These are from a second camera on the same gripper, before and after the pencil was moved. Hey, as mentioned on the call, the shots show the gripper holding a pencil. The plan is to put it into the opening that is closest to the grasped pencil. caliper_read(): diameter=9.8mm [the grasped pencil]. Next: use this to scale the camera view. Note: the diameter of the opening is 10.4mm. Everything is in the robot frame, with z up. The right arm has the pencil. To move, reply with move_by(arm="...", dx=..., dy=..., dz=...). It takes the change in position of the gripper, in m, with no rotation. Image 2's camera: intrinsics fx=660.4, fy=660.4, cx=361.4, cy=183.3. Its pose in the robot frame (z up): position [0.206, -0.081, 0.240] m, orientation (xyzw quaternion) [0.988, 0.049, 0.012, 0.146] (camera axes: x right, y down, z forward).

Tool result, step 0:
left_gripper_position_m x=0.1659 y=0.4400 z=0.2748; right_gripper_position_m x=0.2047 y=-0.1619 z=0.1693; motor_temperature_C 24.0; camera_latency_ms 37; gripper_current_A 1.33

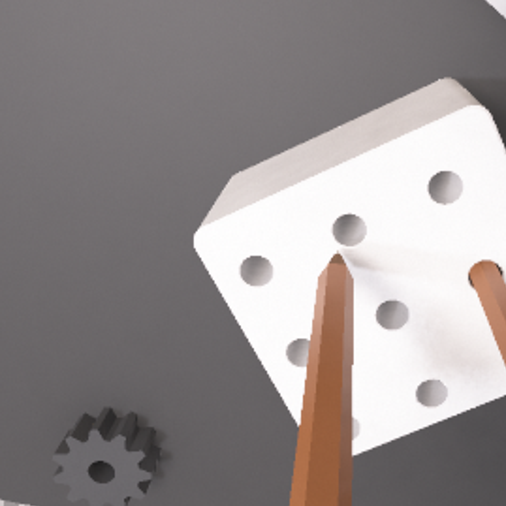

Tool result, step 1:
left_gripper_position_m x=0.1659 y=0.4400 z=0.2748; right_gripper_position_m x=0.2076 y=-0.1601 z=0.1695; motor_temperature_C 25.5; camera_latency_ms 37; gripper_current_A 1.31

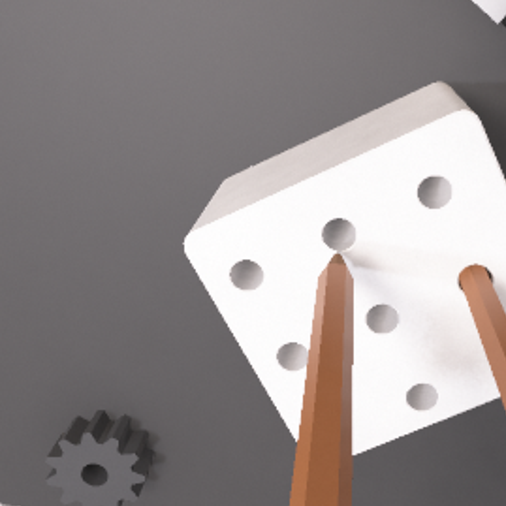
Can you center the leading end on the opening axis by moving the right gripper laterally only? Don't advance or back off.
move_by(arm="right", dx=0.0000, dy=0.0048, dz=0.0000)

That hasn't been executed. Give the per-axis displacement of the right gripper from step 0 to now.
x=0.0029 y=0.0018 z=0.0002

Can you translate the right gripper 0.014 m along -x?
move_by(arm="right", dx=-0.0140, dy=0.0000, dz=0.0000)
